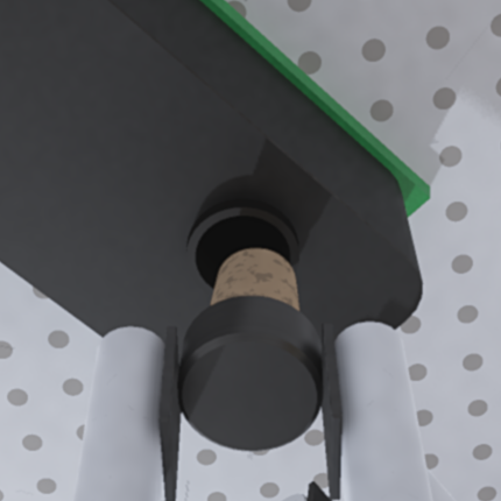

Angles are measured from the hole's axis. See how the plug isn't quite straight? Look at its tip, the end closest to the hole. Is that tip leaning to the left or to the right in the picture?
Right

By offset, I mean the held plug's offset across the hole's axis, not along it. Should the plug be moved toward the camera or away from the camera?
toward the camera

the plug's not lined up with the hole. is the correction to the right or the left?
to the left
